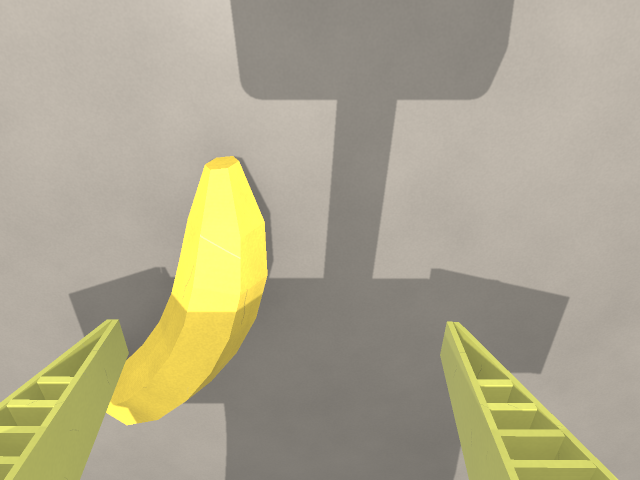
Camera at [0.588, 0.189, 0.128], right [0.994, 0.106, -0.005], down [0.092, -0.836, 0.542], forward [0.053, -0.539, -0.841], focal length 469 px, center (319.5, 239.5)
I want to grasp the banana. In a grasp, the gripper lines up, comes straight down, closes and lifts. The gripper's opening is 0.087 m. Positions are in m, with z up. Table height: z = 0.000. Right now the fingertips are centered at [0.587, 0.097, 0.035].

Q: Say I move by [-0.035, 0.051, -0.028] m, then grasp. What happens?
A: The fingers miss it, and close on air.
